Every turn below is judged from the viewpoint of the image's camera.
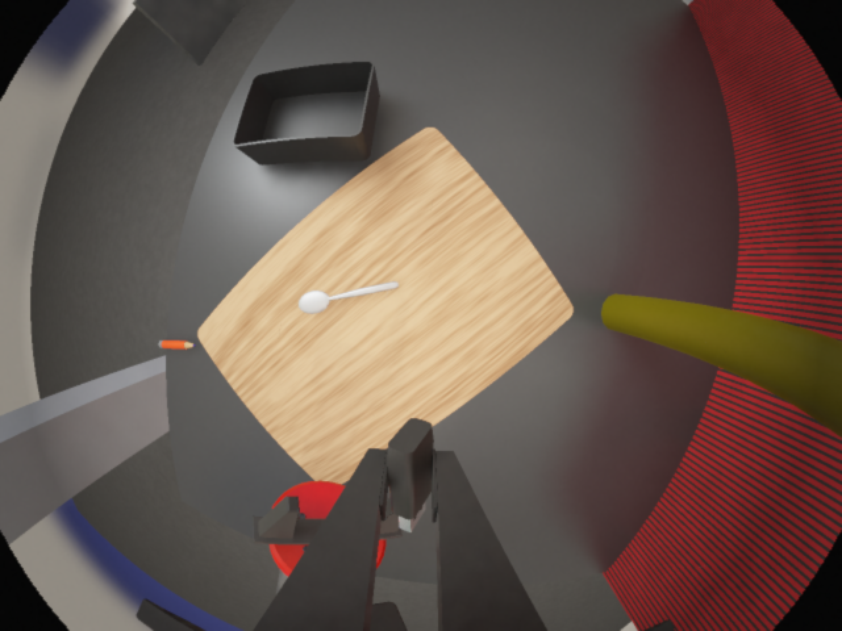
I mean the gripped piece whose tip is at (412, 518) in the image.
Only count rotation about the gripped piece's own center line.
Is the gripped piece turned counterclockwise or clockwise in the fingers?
clockwise
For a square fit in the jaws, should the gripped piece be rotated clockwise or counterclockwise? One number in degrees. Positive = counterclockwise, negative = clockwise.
26
